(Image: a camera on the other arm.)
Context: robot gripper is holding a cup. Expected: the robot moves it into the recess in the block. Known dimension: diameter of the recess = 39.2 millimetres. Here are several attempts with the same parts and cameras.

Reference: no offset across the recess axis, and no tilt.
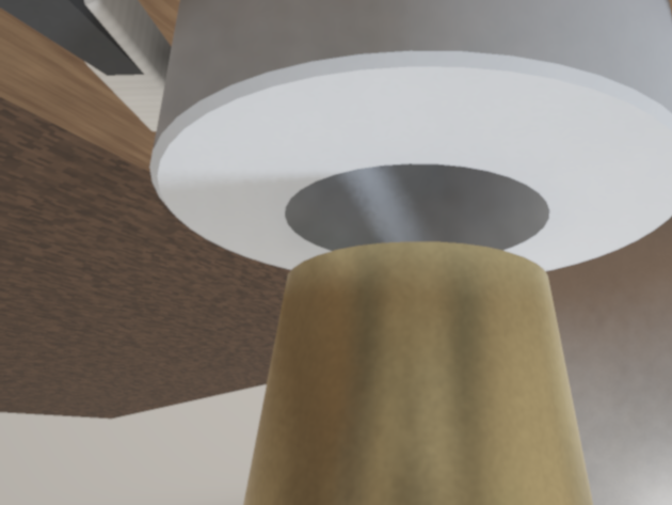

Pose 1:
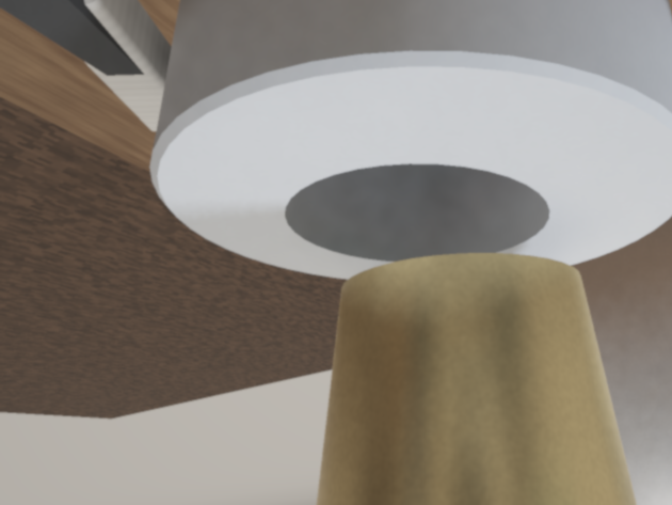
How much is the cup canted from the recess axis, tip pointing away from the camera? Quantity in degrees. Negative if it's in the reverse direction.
-2

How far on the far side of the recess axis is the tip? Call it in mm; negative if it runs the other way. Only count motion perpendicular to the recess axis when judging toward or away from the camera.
8.7

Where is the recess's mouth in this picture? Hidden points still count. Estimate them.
(417, 221)
